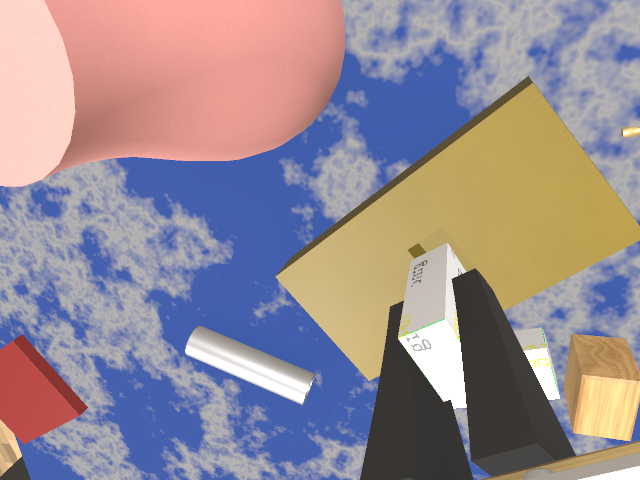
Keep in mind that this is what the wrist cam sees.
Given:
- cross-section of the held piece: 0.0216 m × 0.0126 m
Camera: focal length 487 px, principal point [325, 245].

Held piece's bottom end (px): [446, 278]
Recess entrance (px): [446, 265]
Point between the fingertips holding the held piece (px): [439, 295]
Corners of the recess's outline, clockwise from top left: [407, 250], [442, 227], [486, 281], [450, 301]
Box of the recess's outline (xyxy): [407, 227, 486, 301]
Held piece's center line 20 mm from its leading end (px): [445, 315]
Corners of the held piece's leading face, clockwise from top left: [410, 260], [447, 242], [482, 297], [446, 312]
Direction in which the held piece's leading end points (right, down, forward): [0.23, -0.44, 0.87]
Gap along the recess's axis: 8 mm
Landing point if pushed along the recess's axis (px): [448, 267]
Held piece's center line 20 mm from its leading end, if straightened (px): [441, 313]
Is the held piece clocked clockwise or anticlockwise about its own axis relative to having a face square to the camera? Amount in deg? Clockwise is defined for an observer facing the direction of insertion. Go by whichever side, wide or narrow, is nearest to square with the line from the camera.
31° anticlockwise
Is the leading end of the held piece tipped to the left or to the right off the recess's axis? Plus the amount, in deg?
3° left
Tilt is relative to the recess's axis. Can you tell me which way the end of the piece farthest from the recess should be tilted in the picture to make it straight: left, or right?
Left
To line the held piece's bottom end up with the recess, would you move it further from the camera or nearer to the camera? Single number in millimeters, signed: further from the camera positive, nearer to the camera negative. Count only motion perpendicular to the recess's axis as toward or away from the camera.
-1
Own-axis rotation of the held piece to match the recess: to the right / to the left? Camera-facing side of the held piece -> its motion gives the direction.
Left
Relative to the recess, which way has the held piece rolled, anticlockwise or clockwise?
Clockwise
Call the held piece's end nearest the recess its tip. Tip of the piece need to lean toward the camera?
No
